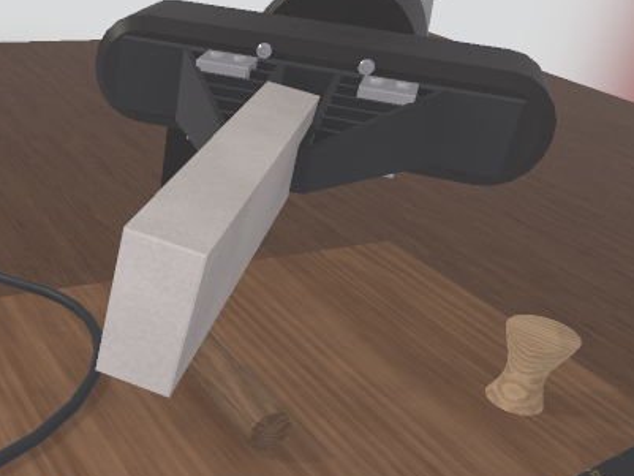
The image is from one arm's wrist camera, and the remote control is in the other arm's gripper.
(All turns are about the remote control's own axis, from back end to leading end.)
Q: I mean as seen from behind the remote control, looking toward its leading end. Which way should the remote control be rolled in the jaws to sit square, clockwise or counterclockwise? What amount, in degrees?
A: clockwise, 6°
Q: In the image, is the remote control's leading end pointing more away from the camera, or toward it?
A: toward
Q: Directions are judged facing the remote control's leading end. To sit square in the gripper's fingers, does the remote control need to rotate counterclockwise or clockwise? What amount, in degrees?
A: counterclockwise, 6°
